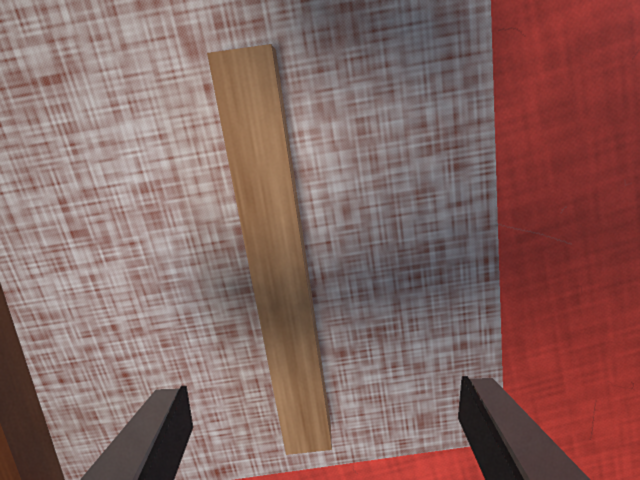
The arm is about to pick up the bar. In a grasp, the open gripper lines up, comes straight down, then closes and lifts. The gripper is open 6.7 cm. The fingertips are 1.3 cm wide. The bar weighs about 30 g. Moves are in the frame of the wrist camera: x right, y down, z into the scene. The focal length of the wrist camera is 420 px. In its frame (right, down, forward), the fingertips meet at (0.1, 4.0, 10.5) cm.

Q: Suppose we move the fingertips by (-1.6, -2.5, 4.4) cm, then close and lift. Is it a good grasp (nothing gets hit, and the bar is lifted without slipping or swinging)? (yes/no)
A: no
